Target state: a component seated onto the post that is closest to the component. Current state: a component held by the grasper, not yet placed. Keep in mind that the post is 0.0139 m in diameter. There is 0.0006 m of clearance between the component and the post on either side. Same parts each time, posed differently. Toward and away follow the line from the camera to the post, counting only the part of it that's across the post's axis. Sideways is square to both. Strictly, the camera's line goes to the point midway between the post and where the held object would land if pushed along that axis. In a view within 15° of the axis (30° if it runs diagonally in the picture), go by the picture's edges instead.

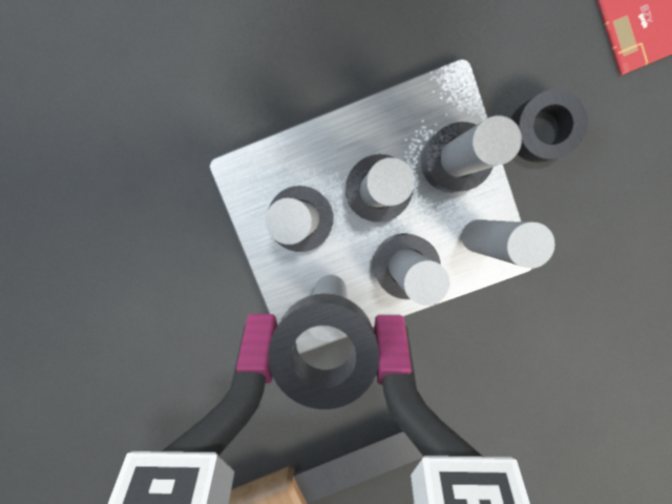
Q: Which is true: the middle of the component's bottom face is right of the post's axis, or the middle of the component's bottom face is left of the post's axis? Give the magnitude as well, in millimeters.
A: Right, 0.1 mm

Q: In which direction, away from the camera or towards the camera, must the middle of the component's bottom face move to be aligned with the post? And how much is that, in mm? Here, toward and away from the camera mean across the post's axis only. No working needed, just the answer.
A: Towards, 0.1 mm

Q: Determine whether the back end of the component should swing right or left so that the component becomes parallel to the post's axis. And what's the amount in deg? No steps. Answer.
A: 0°

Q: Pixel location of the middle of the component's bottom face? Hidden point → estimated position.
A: (325,341)

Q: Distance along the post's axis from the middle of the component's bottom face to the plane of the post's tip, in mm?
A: 17.5 mm

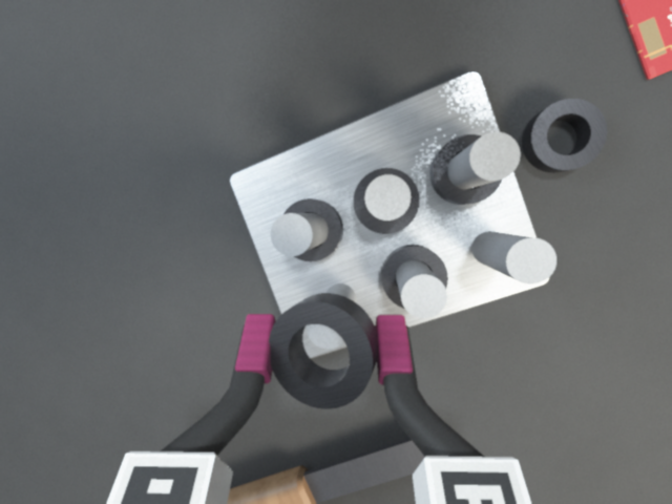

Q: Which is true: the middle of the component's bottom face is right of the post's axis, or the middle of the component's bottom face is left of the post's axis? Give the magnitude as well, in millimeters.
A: Right, 2.3 mm

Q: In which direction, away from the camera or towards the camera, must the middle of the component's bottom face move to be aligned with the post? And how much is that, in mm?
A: Away, 5.6 mm

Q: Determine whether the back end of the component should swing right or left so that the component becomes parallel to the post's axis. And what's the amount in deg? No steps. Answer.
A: Right, 8°

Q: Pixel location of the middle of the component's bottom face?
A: (330,341)

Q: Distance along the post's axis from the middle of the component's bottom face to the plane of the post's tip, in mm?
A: 22.3 mm

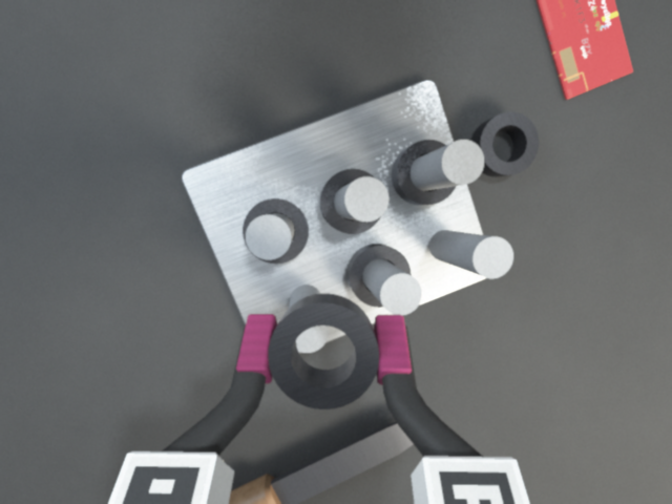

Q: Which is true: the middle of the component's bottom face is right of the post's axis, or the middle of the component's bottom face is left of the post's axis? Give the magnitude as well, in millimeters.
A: Right, 4.9 mm

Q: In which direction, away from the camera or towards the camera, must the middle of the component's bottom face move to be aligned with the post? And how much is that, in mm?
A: Away, 4.5 mm

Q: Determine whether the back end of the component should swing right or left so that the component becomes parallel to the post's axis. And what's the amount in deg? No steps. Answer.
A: Right, 6°

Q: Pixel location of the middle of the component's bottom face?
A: (325,341)

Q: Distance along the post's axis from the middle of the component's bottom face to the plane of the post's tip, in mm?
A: 20.8 mm

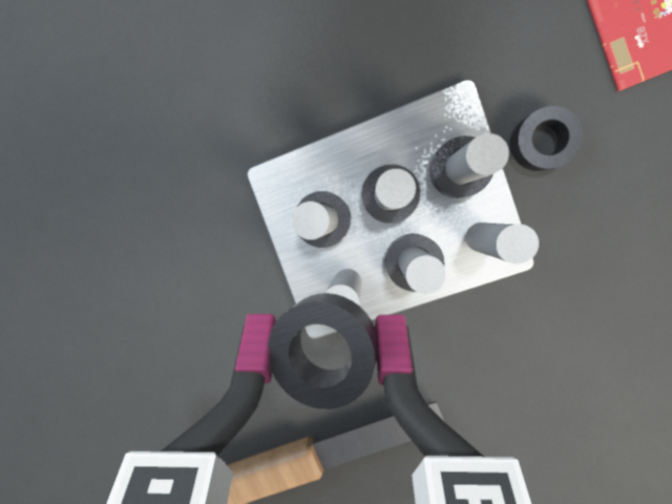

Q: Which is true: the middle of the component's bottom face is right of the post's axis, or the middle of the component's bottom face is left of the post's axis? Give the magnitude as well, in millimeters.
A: Right, 0.1 mm

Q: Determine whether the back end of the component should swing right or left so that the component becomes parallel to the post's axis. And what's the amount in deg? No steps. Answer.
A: Right, 6°

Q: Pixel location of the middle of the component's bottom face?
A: (328,341)

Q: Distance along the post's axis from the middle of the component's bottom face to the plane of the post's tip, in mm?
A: 39.0 mm

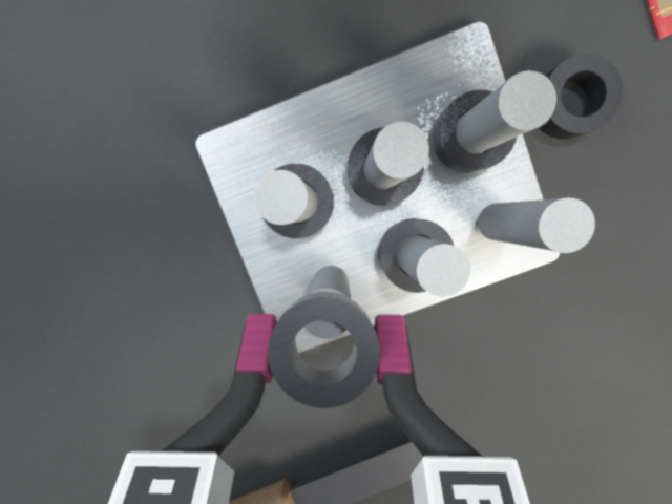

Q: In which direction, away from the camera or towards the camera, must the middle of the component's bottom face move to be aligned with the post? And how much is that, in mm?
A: Towards, 6.4 mm

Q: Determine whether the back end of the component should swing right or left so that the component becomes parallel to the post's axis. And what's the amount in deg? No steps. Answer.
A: 0°

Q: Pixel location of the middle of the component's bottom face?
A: (325,341)

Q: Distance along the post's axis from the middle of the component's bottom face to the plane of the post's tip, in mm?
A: 3.0 mm

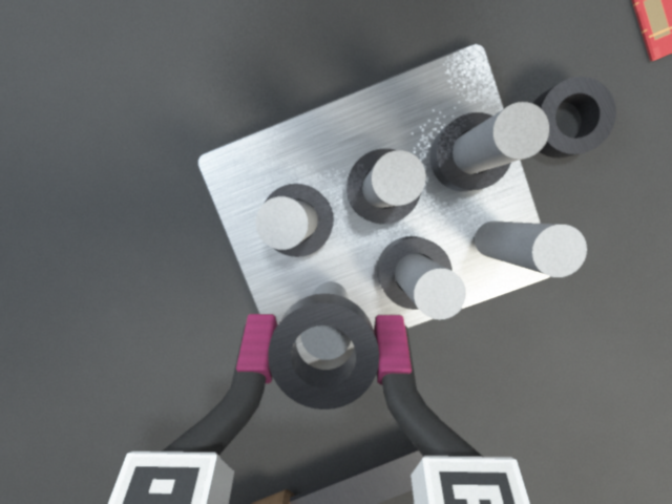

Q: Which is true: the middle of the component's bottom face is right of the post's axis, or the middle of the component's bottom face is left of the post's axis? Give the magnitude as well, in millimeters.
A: 0.0 mm

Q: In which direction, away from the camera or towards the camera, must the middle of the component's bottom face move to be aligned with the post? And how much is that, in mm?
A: 0.0 mm

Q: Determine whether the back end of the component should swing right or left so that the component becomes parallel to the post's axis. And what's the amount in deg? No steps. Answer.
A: 0°

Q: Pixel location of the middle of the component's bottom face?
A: (325,341)

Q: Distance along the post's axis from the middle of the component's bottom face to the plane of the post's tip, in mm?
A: 4.6 mm
